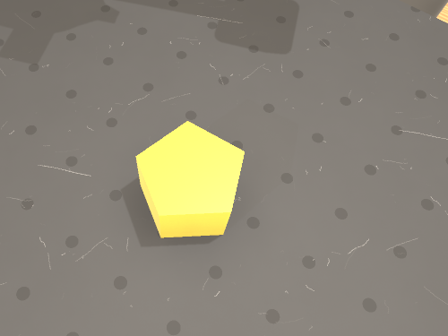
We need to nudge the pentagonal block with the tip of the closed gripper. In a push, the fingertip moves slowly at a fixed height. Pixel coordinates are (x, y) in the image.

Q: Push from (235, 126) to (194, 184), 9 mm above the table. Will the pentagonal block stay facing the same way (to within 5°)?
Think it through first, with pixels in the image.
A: In the image, it goes mostly down.
The center of mass is at (190, 184). Projected to the push's height, it's at (189, 191).
The push's line passes through the center of mass.
Pushing down, through the center of mass, slides it with almost no turn.
Answer: Yes
